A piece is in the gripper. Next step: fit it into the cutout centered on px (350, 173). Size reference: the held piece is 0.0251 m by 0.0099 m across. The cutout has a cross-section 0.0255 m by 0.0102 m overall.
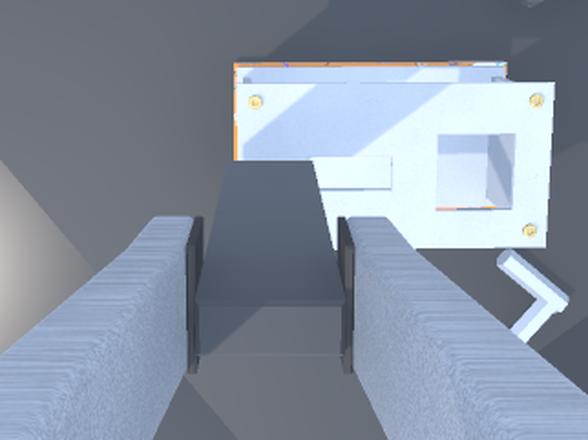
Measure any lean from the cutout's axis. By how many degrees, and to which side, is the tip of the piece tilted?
2° to the right

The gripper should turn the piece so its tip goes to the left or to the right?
So the tip goes to the left.

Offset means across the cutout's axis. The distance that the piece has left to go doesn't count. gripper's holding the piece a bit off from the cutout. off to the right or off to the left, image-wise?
to the left

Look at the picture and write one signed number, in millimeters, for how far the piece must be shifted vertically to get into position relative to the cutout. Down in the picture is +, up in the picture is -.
+0.9 mm
